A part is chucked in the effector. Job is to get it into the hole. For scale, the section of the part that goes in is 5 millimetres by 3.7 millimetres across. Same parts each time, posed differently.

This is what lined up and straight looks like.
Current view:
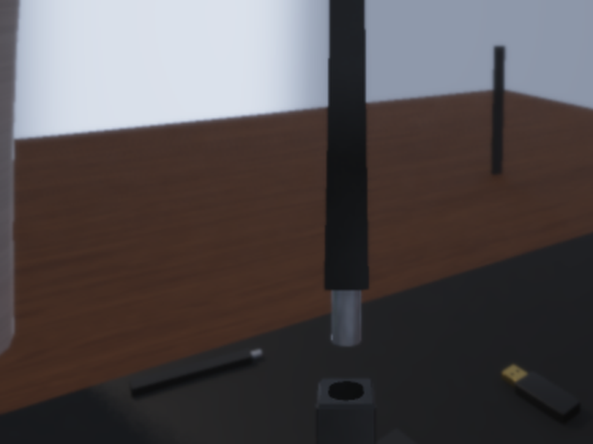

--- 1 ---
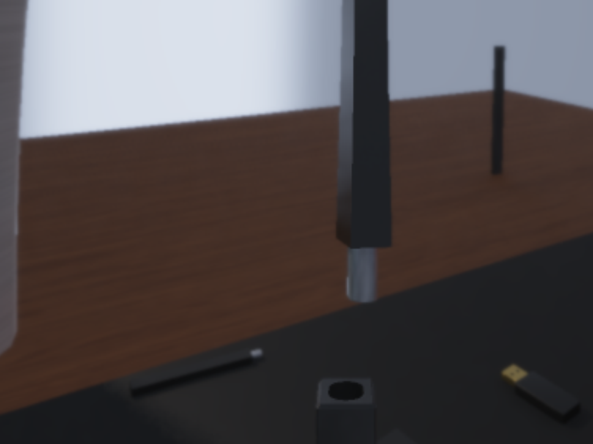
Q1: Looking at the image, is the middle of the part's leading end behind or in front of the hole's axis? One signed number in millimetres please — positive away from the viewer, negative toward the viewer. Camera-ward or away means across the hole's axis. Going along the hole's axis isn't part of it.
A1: 2.5

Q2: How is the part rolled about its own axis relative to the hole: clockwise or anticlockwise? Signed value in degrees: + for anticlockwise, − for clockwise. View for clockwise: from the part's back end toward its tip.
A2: 13

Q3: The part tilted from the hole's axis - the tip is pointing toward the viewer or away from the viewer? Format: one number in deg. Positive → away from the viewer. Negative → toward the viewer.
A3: -1
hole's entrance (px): [346, 390]

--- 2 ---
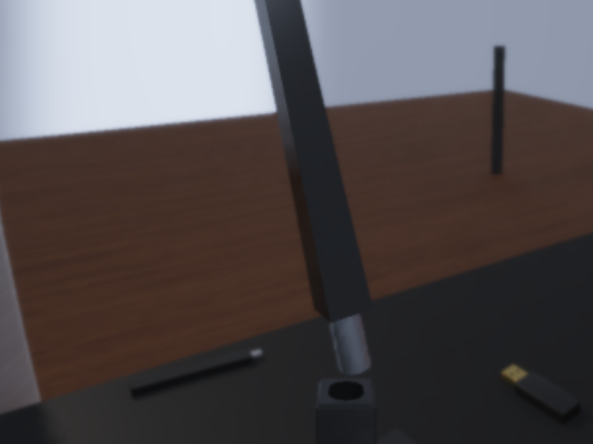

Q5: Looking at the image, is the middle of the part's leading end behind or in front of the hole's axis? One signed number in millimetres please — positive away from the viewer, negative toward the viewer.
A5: -0.3

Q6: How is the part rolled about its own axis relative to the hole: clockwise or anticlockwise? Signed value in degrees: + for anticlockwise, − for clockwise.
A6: 16

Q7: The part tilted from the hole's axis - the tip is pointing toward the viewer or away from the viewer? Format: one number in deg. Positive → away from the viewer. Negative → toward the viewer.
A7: -1
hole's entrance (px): [346, 390]

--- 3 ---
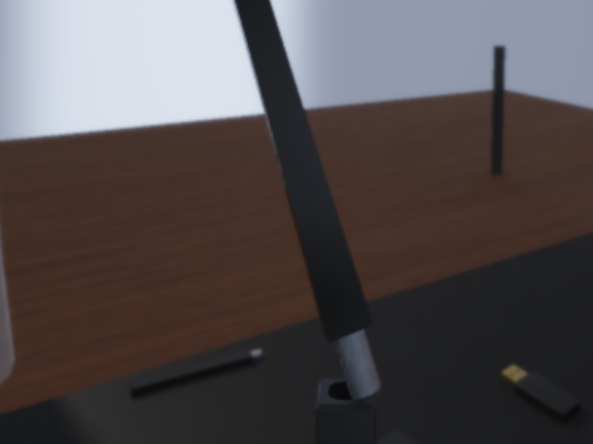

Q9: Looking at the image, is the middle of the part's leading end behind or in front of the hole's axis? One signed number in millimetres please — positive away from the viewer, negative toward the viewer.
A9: -2.8

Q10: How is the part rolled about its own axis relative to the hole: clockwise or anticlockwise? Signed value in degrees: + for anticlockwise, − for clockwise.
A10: 8

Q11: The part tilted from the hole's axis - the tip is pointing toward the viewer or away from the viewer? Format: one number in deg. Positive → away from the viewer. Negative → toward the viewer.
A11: -9
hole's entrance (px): [346, 390]

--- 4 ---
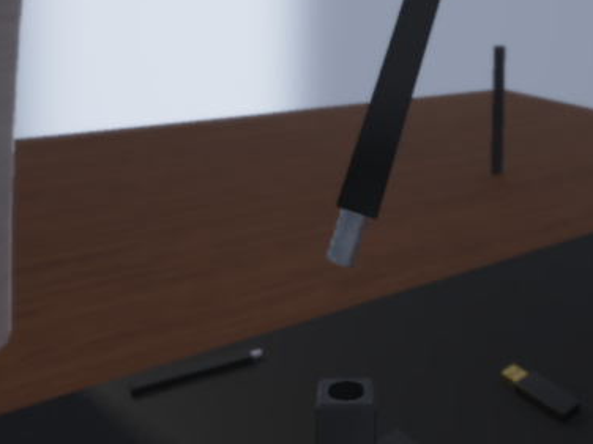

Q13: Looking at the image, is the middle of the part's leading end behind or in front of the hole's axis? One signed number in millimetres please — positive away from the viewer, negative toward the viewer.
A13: 1.4

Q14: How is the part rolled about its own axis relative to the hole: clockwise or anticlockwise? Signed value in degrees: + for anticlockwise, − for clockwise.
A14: -1

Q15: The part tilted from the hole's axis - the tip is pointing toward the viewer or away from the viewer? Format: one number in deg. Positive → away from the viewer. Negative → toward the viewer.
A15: 0
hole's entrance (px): [346, 390]

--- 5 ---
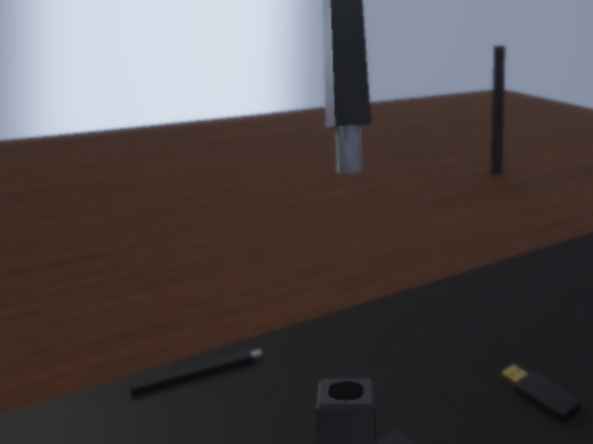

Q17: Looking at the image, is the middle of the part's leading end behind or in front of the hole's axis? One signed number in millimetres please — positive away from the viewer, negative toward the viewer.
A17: 10.7

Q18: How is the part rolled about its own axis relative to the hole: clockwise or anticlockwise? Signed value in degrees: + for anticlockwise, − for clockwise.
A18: 10

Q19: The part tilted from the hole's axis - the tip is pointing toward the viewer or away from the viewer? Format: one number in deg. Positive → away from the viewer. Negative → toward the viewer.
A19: 1
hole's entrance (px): [346, 390]
